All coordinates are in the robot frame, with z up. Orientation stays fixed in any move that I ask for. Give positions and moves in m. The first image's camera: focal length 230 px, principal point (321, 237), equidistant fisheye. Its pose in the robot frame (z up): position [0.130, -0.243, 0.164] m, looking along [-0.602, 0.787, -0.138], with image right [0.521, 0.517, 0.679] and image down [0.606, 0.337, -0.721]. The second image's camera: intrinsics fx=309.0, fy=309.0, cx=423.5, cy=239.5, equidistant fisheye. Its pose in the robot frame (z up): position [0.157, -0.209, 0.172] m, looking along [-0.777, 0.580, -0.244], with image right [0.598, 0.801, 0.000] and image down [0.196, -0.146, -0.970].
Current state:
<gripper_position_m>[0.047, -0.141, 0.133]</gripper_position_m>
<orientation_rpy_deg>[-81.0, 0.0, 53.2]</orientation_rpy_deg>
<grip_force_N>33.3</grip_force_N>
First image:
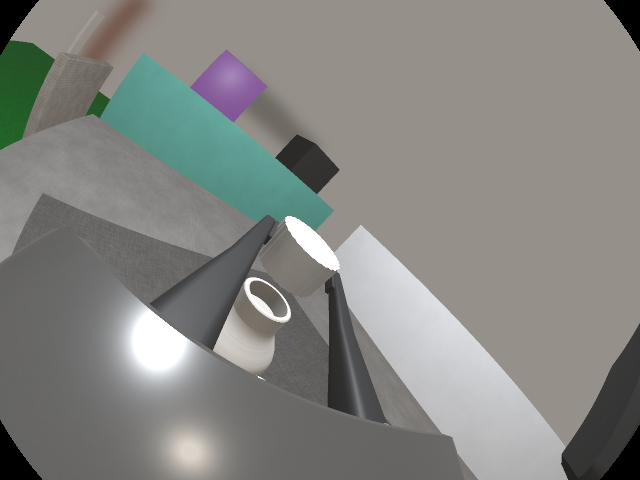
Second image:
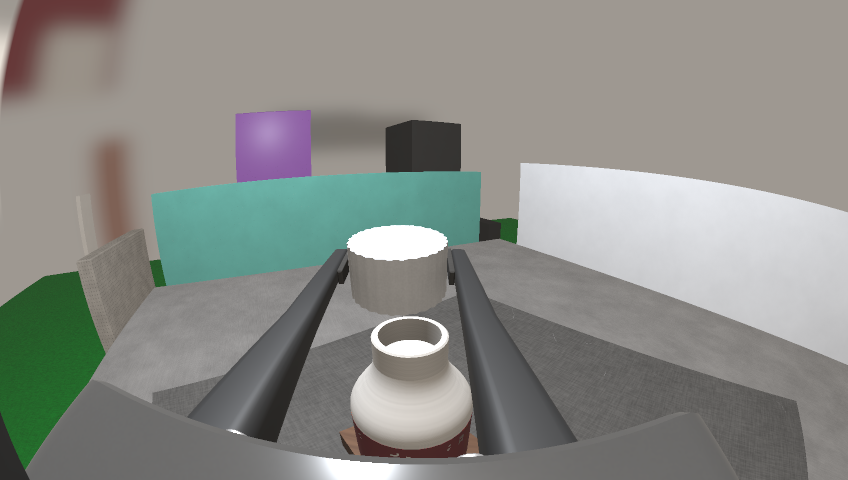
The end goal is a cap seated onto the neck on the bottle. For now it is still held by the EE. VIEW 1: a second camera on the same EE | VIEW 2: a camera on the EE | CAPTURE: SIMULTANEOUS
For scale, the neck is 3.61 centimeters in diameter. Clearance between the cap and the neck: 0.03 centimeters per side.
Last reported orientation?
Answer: [-81.0, 0.0, 53.2]
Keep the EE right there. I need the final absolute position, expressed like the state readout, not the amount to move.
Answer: [0.047, -0.141, 0.133]
